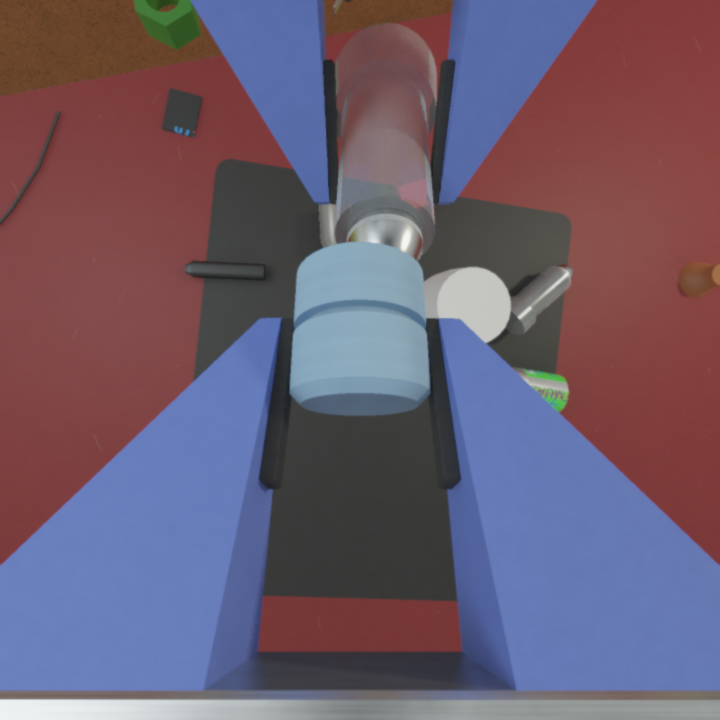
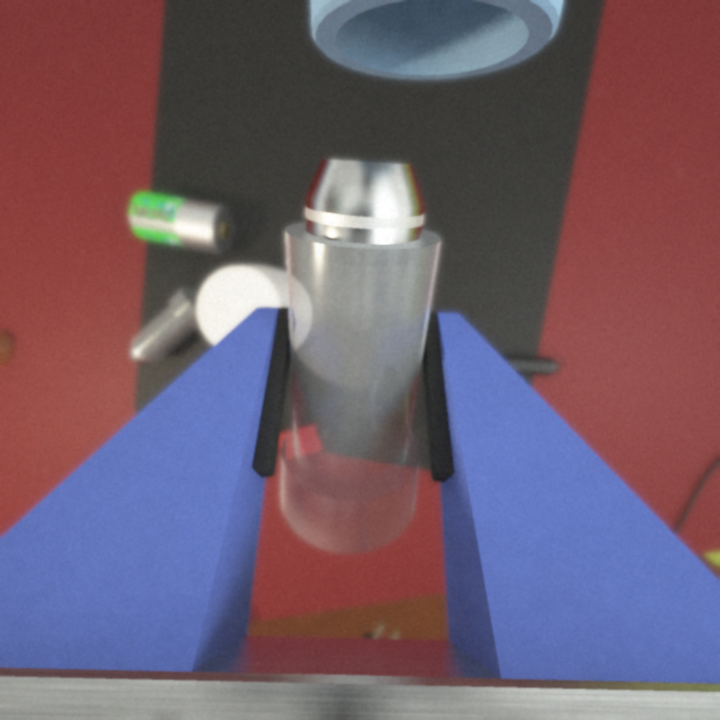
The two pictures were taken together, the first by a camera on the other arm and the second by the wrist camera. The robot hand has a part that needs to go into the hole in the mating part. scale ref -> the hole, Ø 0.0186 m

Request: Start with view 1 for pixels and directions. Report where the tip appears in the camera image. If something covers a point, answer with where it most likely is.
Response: [384, 268]
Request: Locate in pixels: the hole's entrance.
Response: [359, 279]
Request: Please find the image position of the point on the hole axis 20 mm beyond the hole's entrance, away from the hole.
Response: [359, 193]
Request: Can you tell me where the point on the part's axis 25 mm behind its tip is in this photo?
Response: [384, 188]
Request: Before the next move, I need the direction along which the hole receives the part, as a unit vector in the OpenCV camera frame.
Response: [0.00, 0.95, -0.31]
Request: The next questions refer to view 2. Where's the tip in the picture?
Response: [367, 161]
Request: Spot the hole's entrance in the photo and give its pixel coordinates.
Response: [428, 45]
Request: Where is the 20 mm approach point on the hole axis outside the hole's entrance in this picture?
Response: [410, 252]
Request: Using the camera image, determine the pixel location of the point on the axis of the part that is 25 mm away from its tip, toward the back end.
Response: [358, 325]
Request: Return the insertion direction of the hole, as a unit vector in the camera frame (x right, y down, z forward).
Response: [0.03, -0.91, -0.41]
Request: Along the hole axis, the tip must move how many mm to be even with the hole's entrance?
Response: 9.4 mm
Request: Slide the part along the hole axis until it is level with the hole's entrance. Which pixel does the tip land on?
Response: [370, 78]
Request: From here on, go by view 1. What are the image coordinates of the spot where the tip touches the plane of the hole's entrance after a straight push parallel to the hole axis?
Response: [385, 306]
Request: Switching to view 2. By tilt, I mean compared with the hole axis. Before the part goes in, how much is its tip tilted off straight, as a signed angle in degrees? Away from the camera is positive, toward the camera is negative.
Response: -5°
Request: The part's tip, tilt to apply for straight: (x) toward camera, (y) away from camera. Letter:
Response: y
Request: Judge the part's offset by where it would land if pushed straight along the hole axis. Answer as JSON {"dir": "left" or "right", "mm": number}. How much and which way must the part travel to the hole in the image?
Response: {"dir": "right", "mm": 6.3}
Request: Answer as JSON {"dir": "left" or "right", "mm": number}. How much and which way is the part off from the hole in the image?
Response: {"dir": "left", "mm": 6.3}
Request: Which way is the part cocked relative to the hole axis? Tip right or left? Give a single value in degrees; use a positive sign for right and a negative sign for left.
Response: 2
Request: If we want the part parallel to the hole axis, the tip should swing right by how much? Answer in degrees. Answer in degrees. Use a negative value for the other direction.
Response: -2
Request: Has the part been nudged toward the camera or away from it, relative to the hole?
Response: Away from it
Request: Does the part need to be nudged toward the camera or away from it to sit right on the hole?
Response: Toward it
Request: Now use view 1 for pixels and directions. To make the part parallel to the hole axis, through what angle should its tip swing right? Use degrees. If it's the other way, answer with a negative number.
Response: 1
